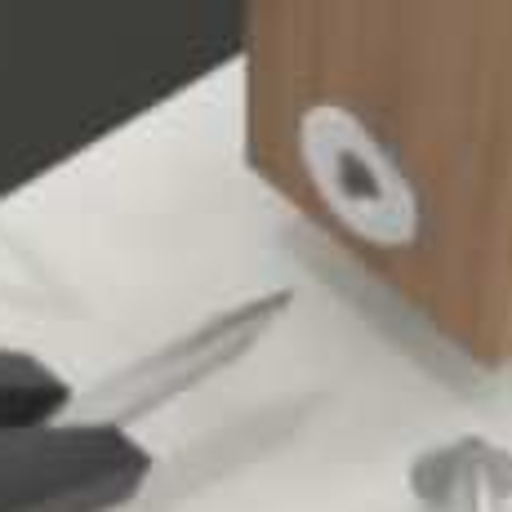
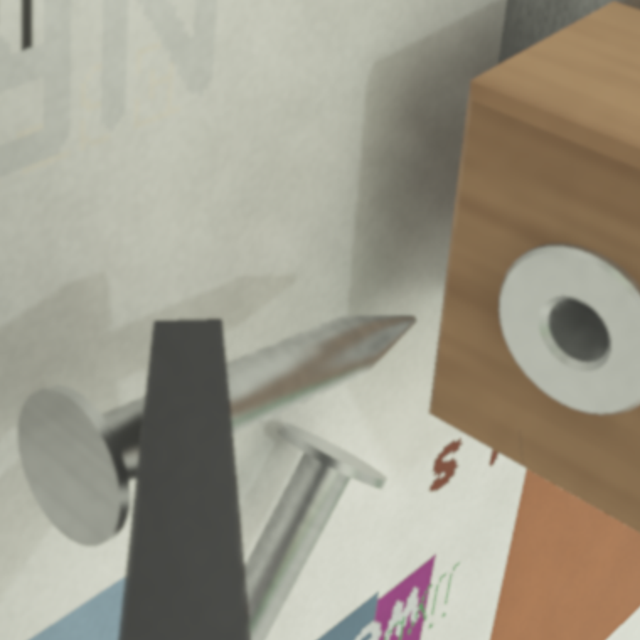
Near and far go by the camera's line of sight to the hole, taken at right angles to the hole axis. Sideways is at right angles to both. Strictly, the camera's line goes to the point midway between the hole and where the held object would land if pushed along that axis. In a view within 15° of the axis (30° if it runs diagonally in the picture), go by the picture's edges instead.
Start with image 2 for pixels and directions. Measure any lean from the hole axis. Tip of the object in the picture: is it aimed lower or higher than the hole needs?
lower
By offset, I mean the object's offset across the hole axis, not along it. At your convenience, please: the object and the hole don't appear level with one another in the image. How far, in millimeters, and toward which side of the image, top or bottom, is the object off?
Toward the top, 9.3 mm
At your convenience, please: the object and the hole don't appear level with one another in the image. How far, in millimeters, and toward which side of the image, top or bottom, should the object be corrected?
Toward the bottom, 9.3 mm
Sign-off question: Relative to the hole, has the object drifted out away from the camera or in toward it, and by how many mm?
Out away from the camera, 6.7 mm
